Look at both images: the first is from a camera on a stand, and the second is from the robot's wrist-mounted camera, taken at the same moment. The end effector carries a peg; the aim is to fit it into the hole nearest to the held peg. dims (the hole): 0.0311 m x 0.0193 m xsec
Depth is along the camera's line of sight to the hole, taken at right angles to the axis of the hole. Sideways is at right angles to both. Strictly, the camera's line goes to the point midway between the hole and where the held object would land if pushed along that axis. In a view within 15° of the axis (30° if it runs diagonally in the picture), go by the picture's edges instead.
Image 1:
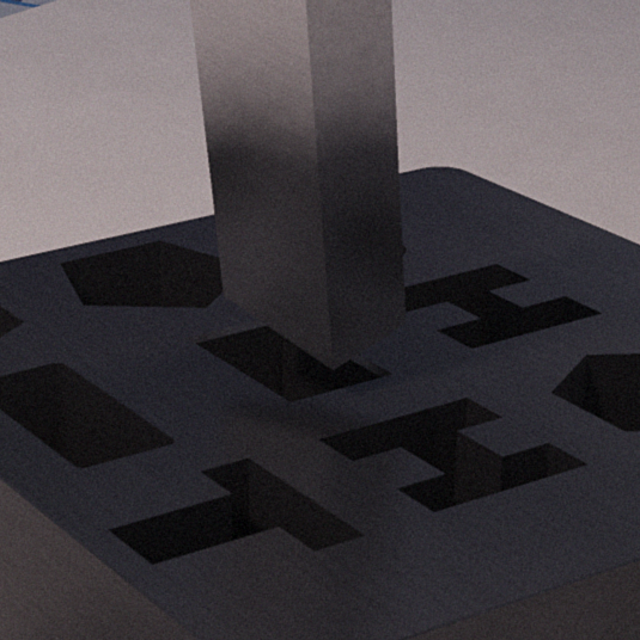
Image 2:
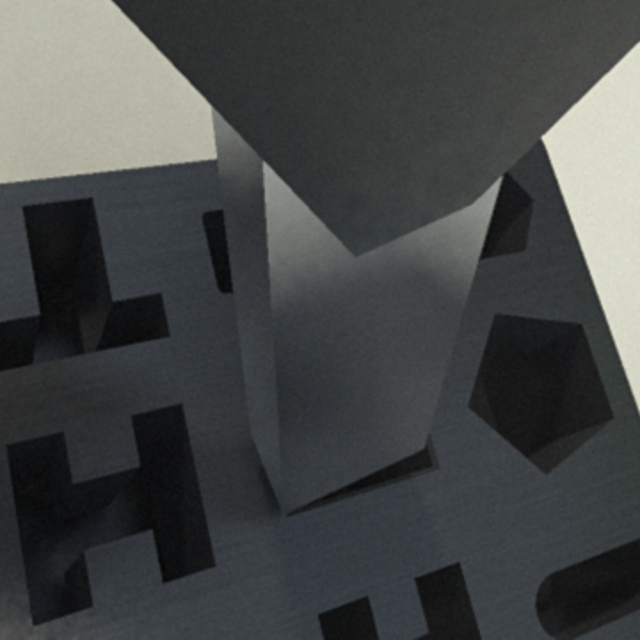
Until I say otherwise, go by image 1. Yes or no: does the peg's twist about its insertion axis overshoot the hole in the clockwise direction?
No
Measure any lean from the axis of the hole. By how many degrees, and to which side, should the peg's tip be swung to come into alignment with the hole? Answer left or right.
4.5 degrees, left
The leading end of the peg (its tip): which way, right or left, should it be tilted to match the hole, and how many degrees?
Left, 4.5°
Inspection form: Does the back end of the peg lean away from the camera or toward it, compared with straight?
The back end leans 17.4° toward the camera.
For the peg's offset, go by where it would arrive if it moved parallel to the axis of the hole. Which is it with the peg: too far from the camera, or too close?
Too close to the camera, 4.8 mm.
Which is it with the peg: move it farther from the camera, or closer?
Move it farther from the camera, 4.8 mm.
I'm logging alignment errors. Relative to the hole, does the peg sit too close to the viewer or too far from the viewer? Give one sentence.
It sits too close to the viewer.
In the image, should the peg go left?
Yes
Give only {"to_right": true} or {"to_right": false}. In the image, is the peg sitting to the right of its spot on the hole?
{"to_right": true}
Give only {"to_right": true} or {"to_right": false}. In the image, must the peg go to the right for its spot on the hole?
{"to_right": false}
